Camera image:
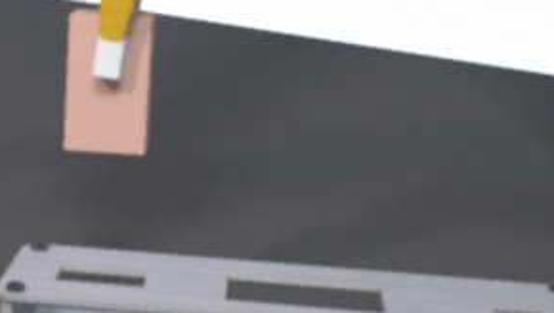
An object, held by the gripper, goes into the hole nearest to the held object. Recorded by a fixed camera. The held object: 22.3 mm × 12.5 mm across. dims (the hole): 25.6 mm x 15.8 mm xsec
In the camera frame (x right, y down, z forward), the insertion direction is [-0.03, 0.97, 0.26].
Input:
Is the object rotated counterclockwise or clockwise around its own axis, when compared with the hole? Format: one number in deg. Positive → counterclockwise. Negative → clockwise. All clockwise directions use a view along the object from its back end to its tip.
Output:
0
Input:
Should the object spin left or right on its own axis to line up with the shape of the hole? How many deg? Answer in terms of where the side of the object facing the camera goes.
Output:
0°
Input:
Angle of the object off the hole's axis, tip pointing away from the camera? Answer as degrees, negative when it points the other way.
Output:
0
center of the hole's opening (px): [101, 275]
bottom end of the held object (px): [106, 148]
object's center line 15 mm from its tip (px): [108, 96]
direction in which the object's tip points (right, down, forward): [-0.03, 0.97, 0.26]
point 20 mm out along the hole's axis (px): [105, 208]
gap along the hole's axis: 37.5 mm
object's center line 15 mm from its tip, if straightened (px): [108, 96]
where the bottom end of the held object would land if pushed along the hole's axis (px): [99, 275]
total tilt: 0°
